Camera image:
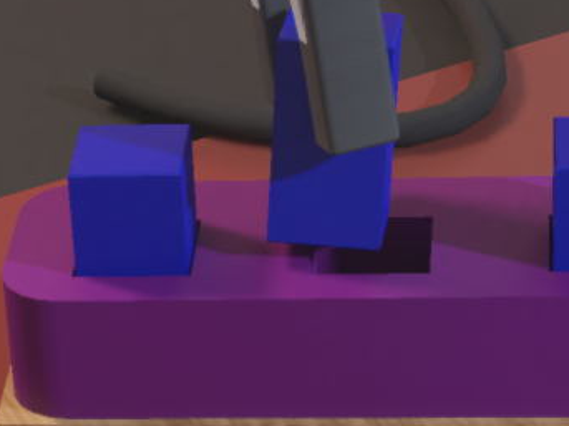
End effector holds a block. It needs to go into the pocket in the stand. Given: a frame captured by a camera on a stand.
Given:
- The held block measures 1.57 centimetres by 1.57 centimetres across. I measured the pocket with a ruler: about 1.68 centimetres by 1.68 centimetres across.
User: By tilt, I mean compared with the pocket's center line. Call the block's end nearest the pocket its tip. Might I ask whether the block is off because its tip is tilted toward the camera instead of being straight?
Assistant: Yes
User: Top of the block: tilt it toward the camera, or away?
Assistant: Toward
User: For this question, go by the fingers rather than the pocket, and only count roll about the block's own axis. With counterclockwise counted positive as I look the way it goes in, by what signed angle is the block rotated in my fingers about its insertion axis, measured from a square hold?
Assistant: -21.0°
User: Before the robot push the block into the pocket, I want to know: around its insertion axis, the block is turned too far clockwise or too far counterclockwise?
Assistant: Too far clockwise
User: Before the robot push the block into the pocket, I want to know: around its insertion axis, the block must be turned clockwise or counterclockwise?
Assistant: Counterclockwise
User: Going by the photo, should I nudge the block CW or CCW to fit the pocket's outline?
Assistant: Nudge it 2.9° CCW.
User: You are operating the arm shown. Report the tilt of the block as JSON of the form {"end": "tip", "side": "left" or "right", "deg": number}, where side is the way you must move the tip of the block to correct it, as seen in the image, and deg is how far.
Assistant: {"end": "tip", "side": "right", "deg": 5.3}
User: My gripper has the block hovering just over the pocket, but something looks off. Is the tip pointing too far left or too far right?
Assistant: Too far left.
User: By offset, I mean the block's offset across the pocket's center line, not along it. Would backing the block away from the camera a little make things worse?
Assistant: Yes
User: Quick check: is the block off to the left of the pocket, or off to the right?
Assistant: It's off to the left.
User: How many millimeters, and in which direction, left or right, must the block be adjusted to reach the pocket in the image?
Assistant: 5.9 mm, right
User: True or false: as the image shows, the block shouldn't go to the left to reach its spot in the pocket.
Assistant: True
